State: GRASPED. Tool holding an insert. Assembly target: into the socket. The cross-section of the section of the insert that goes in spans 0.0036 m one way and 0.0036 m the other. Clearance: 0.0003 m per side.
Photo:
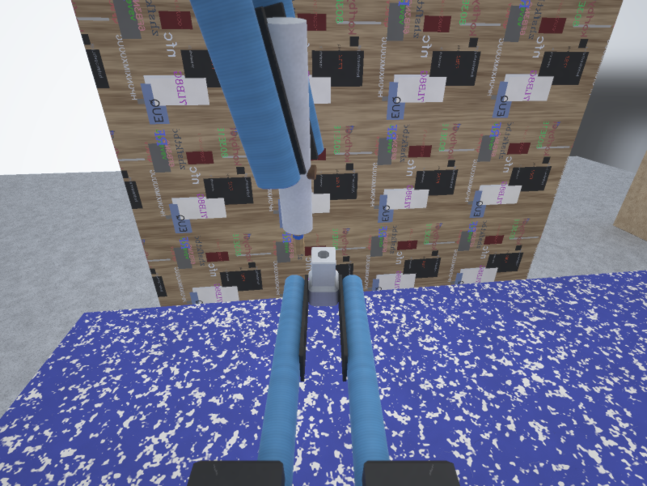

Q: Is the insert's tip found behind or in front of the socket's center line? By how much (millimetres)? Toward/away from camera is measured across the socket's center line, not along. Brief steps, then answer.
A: Tip at [299, 251], socket at [323, 254]
Gap along the axis ≈ 0.2 mm
Pushed straight in, it lands at [299, 251]
Its miss has a component of 3.8 px away from the viewer
Scale that way ≈ 1.89 px/mm
Offset = 3.8 / 1.89 = 2.0 mm
Answer: Behind, 2.0 mm

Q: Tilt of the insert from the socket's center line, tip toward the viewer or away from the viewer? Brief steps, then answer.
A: Tip at [299, 251]
50 mm back along its center line: [289, 115]
If it were straight, that would be at [290, 112]
The difference has a component of 2.4 px toward the viewer
At about 1.42 px/mm, that's 2.4 / 1.42 = 1.7 mm
Its back end leans asin(1.7 / 50) = 2° that way, so its tip points away from the viewer
Answer: Away

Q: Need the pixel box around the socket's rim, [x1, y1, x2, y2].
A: [317, 250, 329, 258]

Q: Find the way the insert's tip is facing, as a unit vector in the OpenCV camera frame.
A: [0.00, 0.72, 0.69]
